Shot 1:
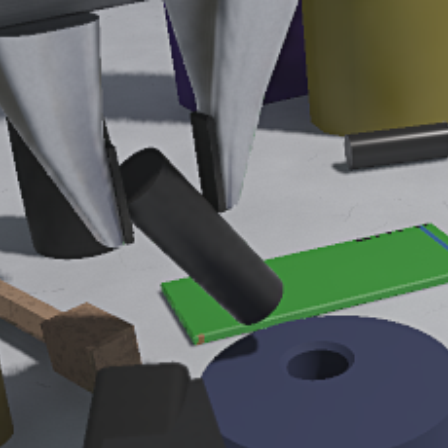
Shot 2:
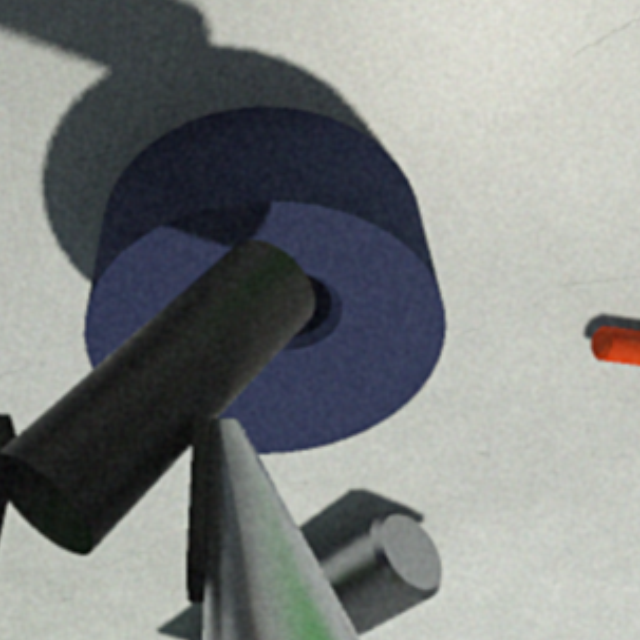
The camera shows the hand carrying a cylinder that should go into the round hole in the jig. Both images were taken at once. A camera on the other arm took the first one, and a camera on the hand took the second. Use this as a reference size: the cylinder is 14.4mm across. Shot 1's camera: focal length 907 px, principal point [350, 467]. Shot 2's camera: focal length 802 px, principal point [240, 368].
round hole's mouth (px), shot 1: [317, 360]
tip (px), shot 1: [258, 299]
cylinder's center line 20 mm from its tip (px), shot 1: [207, 248]
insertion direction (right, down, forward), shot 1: [0.05, 0.79, 0.61]
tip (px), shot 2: [269, 285]
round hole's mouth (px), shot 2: [287, 312]
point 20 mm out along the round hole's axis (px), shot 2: [293, 407]
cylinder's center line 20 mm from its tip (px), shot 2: [180, 371]
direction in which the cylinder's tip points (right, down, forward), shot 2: [0.56, -0.59, 0.58]
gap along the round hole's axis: 11.7 mm
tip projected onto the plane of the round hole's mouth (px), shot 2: [266, 232]
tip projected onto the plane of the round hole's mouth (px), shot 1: [263, 341]
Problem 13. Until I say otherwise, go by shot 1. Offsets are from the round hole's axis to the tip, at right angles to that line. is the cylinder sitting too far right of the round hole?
no
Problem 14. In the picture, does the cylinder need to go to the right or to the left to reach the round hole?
It needs to go to the right.
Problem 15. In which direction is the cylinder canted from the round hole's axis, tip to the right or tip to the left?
right
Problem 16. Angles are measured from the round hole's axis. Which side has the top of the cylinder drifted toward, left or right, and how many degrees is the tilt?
Left, 29°
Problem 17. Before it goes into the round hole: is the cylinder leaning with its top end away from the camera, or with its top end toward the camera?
toward
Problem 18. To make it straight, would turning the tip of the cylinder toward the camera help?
Yes
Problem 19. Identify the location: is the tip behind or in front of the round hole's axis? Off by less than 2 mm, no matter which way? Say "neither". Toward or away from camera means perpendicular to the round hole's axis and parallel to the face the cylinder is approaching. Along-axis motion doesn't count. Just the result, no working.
behind
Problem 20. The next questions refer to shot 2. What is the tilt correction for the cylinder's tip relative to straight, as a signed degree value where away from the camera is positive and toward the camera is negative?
-5°
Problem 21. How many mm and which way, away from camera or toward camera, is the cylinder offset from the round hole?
16.5 mm toward the camera.
